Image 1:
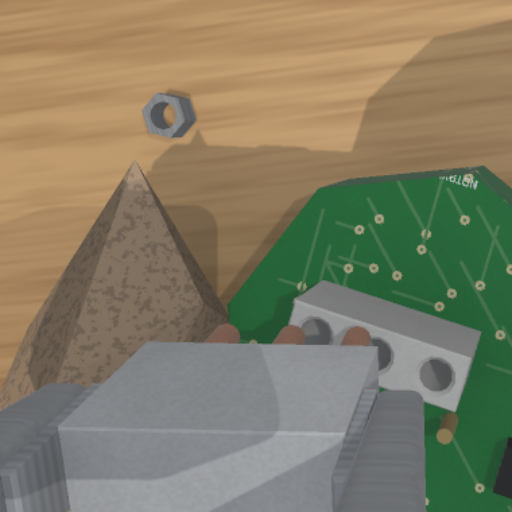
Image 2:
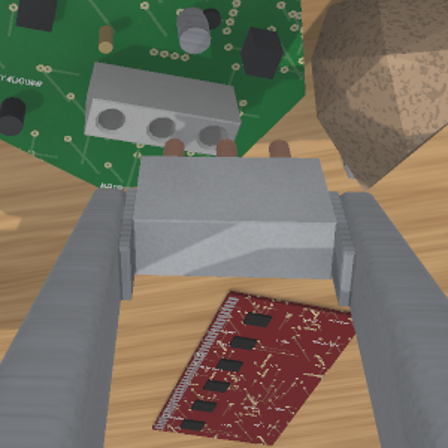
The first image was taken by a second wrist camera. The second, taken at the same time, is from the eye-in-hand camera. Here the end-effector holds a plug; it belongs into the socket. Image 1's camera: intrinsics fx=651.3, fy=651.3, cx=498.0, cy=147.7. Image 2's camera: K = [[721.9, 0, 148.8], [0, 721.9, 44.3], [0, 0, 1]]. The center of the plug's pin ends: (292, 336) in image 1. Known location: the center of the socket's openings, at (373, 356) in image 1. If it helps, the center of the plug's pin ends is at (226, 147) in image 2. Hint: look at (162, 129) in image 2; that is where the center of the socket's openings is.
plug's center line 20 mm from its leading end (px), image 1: (250, 402)
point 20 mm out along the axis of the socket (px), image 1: (336, 404)
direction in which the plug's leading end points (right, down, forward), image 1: [0.01, -0.22, 0.98]
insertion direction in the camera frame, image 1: [0.10, -0.06, 0.99]
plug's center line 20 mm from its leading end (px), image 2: (229, 199)
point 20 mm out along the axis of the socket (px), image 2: (167, 191)
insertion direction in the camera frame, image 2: [-0.04, -0.55, 0.84]
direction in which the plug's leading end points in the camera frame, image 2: [0.06, -0.40, 0.91]
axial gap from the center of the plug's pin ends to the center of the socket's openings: 2.8 mm
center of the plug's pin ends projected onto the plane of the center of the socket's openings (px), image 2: (224, 139)
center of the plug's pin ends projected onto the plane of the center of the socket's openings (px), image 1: (298, 331)
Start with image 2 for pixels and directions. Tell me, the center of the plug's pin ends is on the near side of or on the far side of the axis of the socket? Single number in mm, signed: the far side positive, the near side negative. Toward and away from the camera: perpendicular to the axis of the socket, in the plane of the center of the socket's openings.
5.4
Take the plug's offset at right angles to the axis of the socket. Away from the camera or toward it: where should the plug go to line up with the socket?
Toward it
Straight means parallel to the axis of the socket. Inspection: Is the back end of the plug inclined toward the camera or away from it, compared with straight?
The back end is inclined 10° toward the camera.
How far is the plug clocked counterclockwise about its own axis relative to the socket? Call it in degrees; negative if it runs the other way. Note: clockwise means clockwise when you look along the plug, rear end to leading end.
15
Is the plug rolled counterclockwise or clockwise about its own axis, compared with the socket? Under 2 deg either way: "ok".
counterclockwise
